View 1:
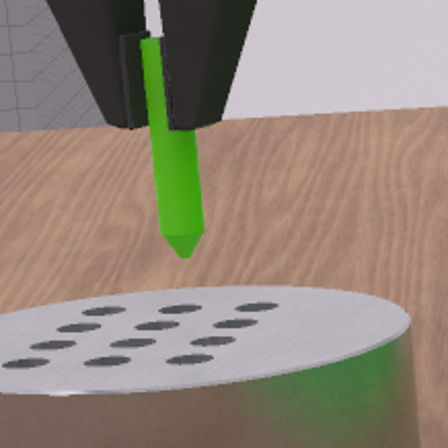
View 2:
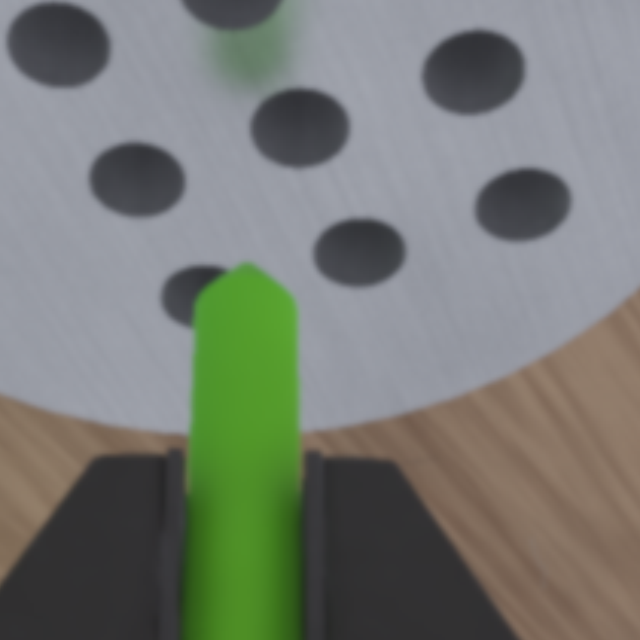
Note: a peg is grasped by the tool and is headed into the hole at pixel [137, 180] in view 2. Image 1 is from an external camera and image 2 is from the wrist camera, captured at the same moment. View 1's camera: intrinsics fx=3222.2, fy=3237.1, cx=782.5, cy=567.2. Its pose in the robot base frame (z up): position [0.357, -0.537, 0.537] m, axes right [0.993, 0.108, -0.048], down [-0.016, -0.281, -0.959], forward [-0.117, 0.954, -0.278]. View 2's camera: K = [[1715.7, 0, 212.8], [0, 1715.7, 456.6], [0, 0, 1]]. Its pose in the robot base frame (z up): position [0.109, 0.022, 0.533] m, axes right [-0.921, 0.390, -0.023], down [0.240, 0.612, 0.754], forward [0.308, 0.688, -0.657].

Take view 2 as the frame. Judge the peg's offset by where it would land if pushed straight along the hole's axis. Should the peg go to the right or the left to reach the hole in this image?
The left

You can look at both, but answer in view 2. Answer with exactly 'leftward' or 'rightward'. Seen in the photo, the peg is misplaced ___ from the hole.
rightward

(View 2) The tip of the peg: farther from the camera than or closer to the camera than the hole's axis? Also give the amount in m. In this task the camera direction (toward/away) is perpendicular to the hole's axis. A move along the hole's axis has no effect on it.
0.0016 m closer

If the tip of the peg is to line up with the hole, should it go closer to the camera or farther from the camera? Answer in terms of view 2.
Farther
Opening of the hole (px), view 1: [235, 323]
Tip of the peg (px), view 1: [185, 257]
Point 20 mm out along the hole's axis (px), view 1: [226, 230]
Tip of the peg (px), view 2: [247, 270]
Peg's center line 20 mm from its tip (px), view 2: [244, 430]
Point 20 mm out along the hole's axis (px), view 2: [125, 323]
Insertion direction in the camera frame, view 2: [0.02, -0.75, 0.66]
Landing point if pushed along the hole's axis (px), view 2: [248, 173]
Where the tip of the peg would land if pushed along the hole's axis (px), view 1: [191, 321]

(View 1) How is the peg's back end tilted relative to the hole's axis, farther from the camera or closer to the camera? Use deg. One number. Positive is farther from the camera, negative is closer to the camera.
0.0
